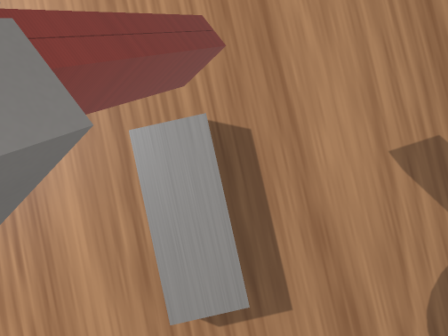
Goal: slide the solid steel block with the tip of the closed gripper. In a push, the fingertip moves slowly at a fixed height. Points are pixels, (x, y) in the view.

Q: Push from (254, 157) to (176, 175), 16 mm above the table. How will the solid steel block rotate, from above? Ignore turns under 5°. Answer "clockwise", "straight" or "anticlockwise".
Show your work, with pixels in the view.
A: In the view, it goes mostly left.
The center of mass is at (189, 215).
The push's line passes above the center of mass.
Pushing left, above the center of mass, turns it counterclockwise.
Answer: anticlockwise
